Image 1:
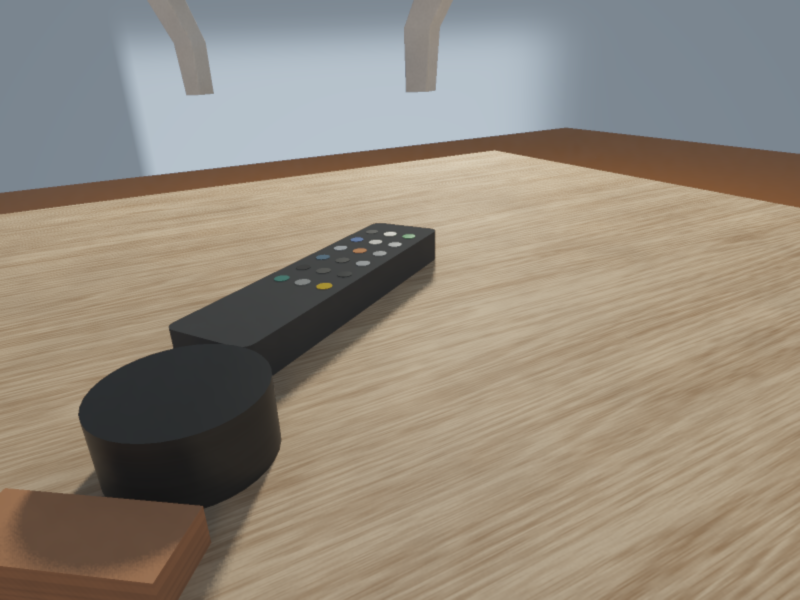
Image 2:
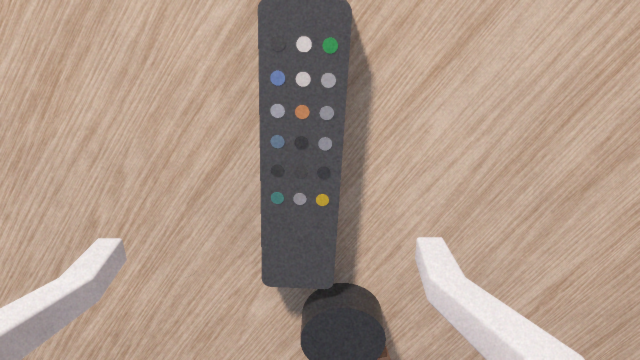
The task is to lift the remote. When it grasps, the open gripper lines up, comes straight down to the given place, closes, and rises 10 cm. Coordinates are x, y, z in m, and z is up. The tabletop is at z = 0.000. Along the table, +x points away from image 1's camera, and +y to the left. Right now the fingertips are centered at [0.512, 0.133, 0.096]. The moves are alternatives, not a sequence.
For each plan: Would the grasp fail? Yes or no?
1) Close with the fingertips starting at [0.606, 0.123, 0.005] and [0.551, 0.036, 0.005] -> Yes
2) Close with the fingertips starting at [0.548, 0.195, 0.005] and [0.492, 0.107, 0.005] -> No
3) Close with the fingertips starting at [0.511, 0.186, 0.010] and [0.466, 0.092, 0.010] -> No
